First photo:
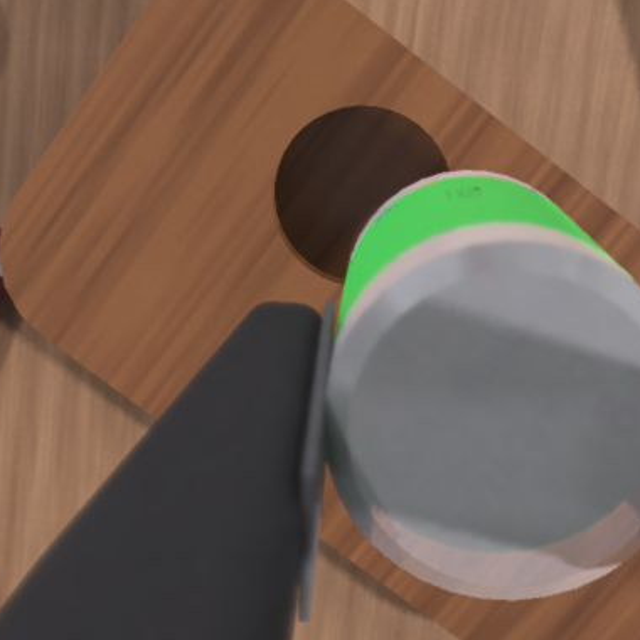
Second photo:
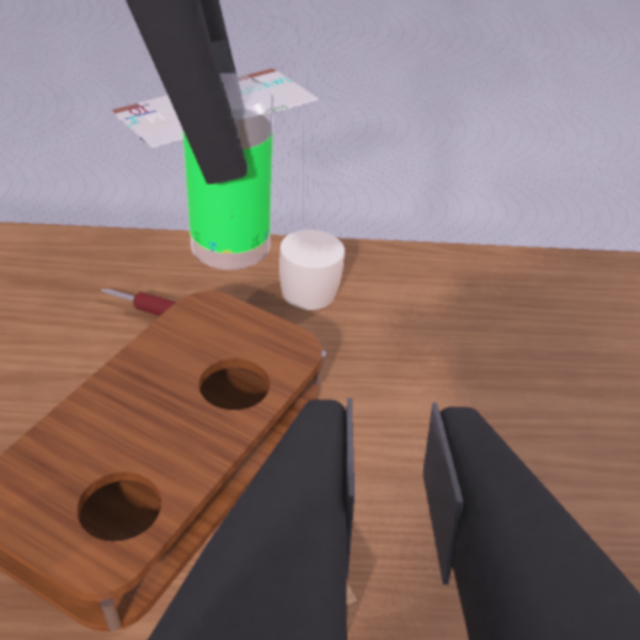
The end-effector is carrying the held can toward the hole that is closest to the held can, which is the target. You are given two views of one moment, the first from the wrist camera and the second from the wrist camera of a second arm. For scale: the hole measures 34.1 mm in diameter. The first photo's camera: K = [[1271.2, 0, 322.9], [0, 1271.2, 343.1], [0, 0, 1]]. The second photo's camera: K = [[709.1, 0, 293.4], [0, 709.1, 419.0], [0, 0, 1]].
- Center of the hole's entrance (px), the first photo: x=362, y=197
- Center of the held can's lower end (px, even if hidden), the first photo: x=466, y=289
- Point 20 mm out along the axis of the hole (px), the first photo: x=359, y=211
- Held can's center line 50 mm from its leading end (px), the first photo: x=502, y=402
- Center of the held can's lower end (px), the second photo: x=230, y=249
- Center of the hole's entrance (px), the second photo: x=234, y=383
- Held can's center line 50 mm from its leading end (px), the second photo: x=227, y=118
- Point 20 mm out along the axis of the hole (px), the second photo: x=233, y=353
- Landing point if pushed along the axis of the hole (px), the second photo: x=234, y=406
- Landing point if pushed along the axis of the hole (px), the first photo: x=438, y=202

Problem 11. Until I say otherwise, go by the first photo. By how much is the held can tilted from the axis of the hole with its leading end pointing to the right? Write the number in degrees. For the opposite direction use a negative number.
0

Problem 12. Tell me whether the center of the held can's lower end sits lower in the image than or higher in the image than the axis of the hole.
Lower

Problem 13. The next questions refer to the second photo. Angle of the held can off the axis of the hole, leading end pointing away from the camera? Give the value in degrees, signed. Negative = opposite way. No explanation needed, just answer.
0
